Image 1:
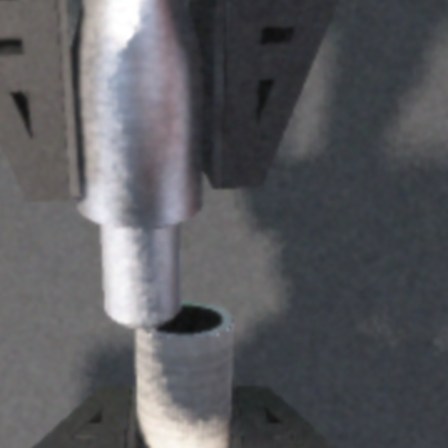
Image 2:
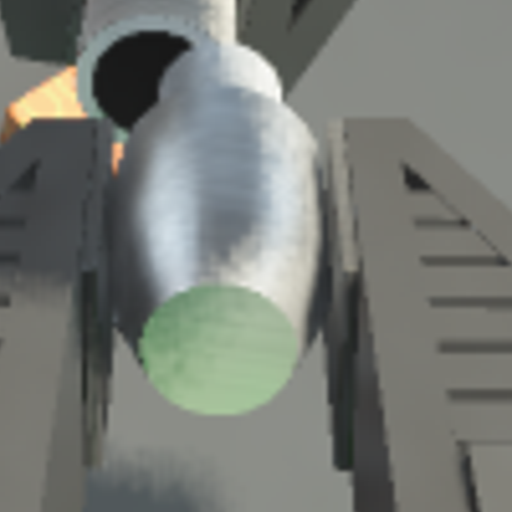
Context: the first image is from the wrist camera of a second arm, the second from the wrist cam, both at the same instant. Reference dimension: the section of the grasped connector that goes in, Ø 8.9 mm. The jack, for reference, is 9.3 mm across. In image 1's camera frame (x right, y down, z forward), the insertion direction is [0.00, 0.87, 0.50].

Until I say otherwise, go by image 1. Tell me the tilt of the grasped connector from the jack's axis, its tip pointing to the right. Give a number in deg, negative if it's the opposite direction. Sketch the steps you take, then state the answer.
Tip at (143, 316)
30 mm back along its center line: (135, 47)
If it were straight, that would be at (137, 41)
The difference has a component of 0.8 px to the left
At about 9.93 px/mm, that's 0.8 / 9.93 = 0.1 mm
Its back end leans asin(0.1 / 30) = 0° that way
So: 0
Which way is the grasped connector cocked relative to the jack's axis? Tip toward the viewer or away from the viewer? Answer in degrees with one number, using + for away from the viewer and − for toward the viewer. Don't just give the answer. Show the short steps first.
If it were straight, the grasped connector would be seen about 68° from end-on
It's seen about 62° from end-on
Its back end leans 68 - 62 = 6° toward the viewer, so its tip points away from the viewer
So: 6
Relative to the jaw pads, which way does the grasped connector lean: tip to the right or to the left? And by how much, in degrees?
0°
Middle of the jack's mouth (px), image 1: (184, 319)
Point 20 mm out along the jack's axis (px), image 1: (184, 147)
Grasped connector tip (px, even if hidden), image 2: (220, 91)
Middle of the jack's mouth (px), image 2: (153, 84)
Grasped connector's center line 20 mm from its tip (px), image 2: (219, 220)
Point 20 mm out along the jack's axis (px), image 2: (138, 241)
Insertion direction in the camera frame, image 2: [0.04, -0.58, 0.81]
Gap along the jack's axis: 0.7 mm
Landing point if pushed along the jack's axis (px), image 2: (220, 86)
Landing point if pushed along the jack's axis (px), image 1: (143, 322)
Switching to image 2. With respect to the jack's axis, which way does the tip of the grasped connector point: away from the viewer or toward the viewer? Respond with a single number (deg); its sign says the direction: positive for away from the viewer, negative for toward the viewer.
6
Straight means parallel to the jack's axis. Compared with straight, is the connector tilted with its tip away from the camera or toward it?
It's tilted with its tip away from the camera.
